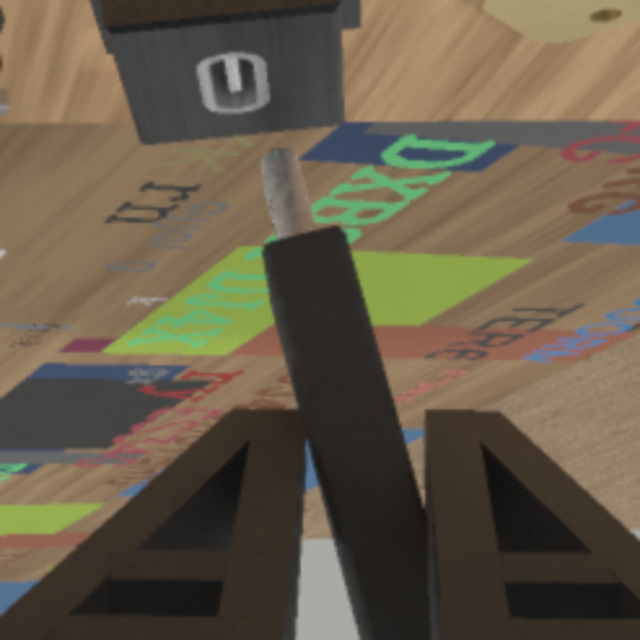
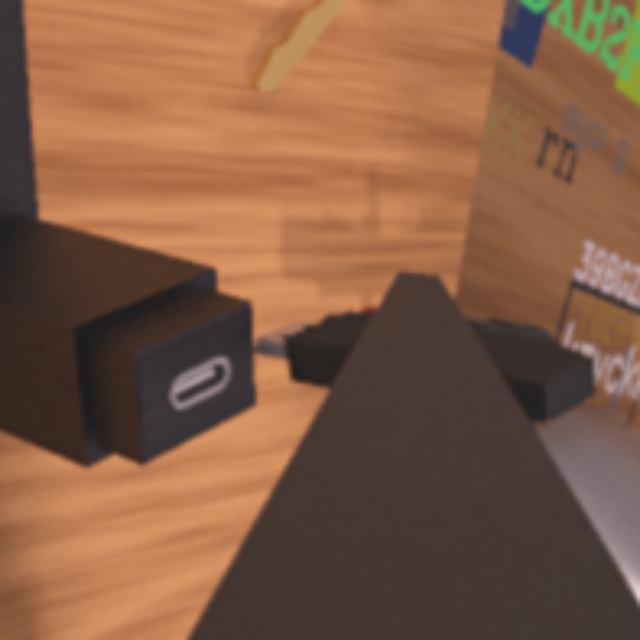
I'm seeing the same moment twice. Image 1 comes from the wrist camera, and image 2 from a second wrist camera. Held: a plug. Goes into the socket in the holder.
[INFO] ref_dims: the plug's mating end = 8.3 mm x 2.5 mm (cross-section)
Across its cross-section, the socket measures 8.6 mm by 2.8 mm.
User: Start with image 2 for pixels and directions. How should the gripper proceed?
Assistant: Tilt the plug's tail end 5° down in the image and 9° away from the camera, pivoting on its tip. Shift the plug 8 mm down in the image and 9 mm towards the camera. Then slide it straight in.
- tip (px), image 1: (279, 172)
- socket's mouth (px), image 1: (233, 83)
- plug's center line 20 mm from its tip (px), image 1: (354, 442)
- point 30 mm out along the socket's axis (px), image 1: (279, 553)
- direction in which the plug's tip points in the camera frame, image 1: [-0.26, -0.90, 0.36]
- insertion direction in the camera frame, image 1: [-0.11, -0.95, 0.28]
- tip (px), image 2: (278, 338)
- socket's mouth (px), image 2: (200, 382)
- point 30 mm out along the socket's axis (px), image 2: (407, 454)
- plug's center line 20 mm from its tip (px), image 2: (400, 359)
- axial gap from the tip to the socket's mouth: 2 mm
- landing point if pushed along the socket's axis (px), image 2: (265, 334)
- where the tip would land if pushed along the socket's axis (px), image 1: (276, 142)
